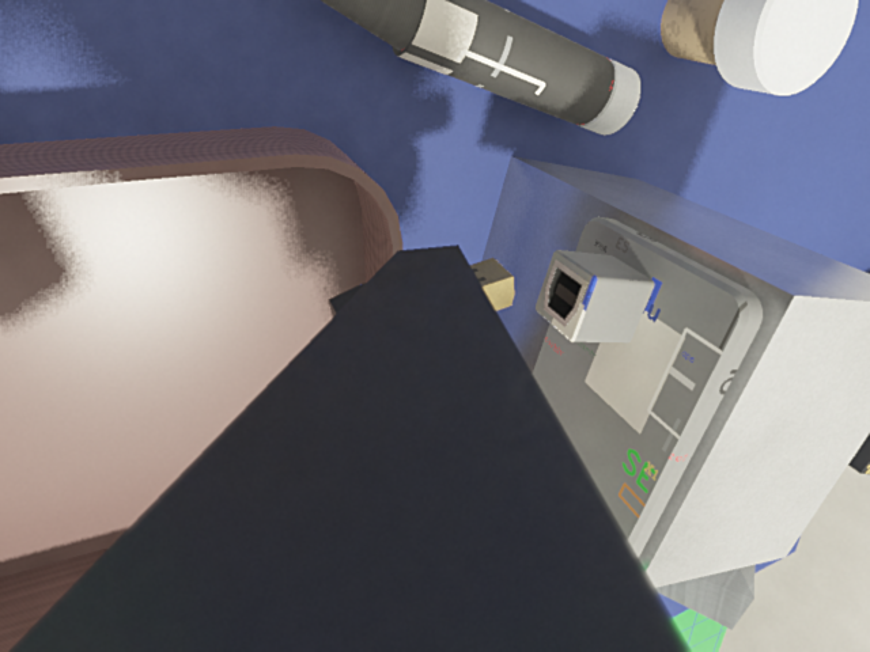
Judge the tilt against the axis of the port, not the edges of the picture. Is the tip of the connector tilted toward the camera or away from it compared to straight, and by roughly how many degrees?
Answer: Toward the camera, 9°

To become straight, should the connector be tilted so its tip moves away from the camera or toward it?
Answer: It should be tilted so its tip moves away from the camera.

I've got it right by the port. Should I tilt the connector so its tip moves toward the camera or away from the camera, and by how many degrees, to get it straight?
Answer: Tip away from the camera, 9°

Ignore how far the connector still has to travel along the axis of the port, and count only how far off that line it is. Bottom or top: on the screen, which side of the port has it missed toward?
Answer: top

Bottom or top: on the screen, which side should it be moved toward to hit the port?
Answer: bottom

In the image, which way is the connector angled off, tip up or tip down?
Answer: Tip up

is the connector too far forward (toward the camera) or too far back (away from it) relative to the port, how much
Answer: too far back, 4.7 mm

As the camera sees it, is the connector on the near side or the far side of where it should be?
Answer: the far side
